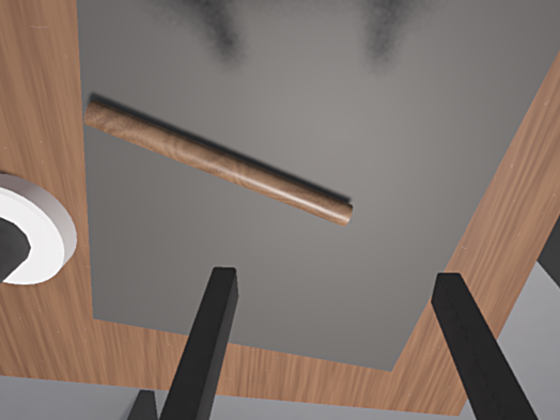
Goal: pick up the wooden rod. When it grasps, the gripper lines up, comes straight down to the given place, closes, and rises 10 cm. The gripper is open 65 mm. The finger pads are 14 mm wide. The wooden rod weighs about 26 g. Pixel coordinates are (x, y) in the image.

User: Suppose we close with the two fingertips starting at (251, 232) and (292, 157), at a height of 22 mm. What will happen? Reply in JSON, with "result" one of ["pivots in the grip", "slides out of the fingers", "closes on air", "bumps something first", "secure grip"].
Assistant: {"result": "closes on air"}
